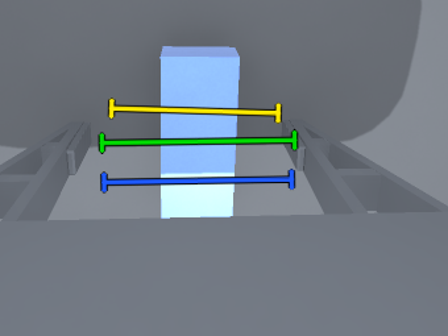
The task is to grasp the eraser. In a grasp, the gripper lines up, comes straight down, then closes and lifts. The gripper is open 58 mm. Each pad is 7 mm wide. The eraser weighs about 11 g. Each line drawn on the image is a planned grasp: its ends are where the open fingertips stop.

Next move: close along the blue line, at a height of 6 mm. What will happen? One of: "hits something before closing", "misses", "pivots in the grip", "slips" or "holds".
holds
